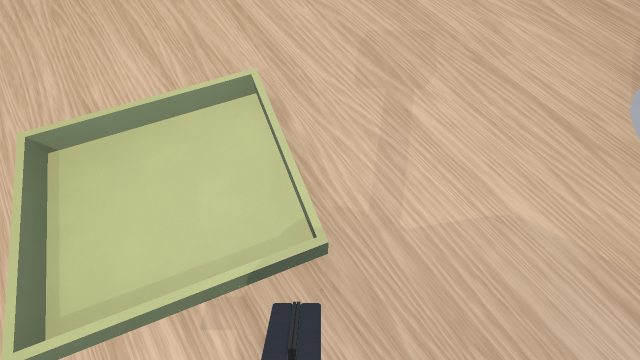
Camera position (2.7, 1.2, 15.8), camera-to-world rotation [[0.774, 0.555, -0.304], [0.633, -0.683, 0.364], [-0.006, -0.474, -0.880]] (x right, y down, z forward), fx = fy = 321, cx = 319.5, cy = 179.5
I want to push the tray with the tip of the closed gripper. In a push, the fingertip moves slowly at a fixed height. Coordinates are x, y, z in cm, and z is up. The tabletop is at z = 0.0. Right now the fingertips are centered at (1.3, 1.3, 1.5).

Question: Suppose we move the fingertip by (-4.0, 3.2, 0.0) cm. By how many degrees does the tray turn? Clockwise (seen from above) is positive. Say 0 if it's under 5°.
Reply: -15
